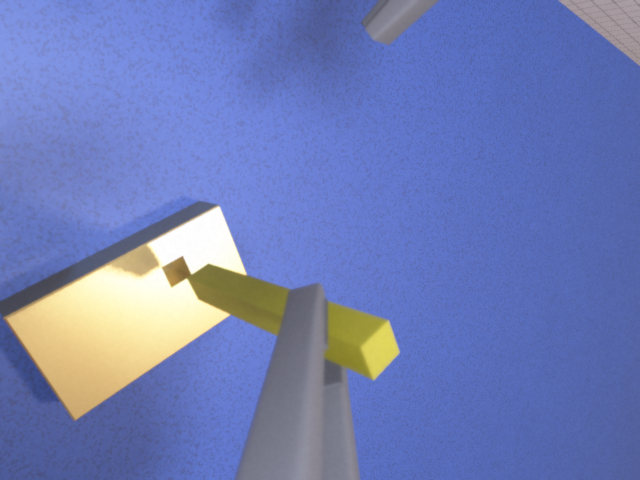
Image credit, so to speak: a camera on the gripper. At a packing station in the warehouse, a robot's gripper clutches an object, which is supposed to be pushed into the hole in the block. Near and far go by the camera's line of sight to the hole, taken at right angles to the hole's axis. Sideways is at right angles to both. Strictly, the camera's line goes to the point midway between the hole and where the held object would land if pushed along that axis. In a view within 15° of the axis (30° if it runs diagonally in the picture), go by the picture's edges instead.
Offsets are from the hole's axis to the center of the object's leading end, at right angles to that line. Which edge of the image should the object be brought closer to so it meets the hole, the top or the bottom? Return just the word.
bottom

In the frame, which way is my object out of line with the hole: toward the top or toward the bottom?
top

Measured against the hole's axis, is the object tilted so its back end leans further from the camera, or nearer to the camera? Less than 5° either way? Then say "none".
none

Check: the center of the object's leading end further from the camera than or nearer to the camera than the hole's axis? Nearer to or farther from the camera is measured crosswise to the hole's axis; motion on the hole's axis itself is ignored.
Nearer

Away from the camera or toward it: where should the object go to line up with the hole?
Away from it

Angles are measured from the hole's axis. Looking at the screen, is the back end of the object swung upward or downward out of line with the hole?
upward

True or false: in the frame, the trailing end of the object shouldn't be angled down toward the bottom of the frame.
False

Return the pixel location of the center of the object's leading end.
(203, 281)

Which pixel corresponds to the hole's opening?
(177, 271)

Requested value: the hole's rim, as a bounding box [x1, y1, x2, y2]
[160, 254, 192, 288]

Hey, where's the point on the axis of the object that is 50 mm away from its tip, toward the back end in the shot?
(281, 311)

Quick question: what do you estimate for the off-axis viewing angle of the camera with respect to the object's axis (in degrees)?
29°

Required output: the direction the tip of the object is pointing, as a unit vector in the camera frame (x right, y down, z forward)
[-0.65, -0.11, 0.75]

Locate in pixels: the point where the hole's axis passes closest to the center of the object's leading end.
(206, 286)

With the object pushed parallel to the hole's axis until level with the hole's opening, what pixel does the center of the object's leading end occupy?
(173, 267)
